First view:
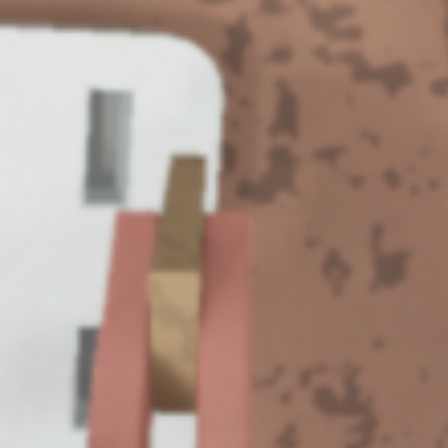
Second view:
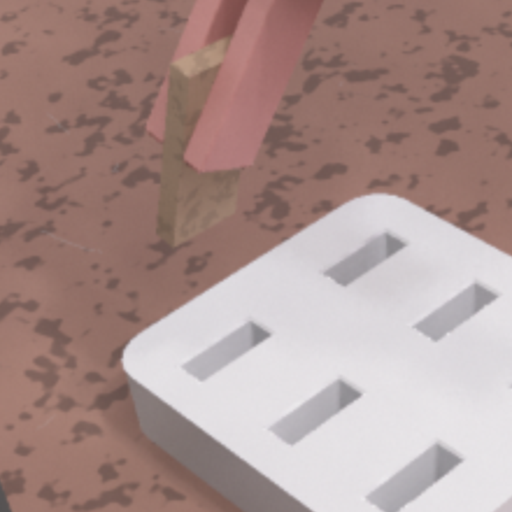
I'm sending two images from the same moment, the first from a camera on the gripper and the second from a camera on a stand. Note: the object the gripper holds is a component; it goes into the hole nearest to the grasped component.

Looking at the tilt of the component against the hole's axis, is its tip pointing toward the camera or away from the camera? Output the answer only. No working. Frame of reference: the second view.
Away
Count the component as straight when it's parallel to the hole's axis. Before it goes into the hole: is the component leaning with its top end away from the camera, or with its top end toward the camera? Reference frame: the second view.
toward
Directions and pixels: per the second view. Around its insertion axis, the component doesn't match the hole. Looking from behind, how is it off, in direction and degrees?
Counter-clockwise by 4°
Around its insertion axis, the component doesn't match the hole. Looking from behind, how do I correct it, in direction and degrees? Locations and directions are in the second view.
Clockwise by 4°
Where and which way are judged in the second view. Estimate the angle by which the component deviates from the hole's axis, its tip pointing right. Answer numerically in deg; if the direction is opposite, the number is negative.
-13
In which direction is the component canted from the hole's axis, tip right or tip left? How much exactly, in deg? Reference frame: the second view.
Left, 13 degrees
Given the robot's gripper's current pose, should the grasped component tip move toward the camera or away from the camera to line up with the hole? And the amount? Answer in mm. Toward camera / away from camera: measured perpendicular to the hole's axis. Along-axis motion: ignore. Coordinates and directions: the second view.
Toward, 6.9 mm
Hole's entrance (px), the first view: [109, 148]
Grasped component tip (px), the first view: [188, 210]
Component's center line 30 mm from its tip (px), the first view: [177, 311]
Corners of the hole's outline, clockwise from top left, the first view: [89, 88], [135, 90], [128, 206], [83, 205]
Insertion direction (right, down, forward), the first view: [-0.27, -0.04, 0.96]
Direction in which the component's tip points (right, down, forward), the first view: [-0.01, -0.14, 0.99]
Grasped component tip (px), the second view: [195, 224]
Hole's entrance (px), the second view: [225, 348]
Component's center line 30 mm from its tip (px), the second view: [210, 91]
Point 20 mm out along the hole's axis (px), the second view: [207, 263]
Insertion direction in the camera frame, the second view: [0.08, 0.77, 0.64]
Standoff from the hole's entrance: 23.7 mm
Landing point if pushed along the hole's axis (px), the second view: [218, 325]
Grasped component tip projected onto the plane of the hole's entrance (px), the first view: [150, 171]
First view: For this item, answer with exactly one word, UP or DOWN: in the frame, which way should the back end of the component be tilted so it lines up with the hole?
UP
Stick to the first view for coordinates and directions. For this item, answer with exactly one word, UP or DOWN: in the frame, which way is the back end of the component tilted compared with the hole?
DOWN
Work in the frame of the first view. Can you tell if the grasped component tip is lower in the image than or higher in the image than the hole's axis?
Lower
